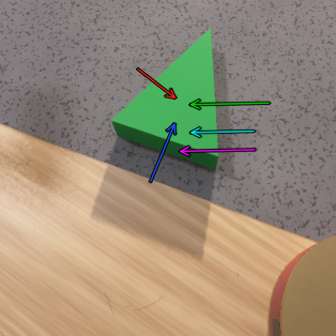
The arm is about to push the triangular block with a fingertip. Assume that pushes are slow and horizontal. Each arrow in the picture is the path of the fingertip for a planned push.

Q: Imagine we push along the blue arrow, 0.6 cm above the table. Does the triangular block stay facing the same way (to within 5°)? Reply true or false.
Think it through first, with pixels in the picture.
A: The push goes from (150, 181) to (174, 124).
In the picture, it goes mostly up.
The center of mass is at (181, 106).
The push's line passes through the center of mass.
Pushing up, through the center of mass, slides it with almost no turn.
Answer: true
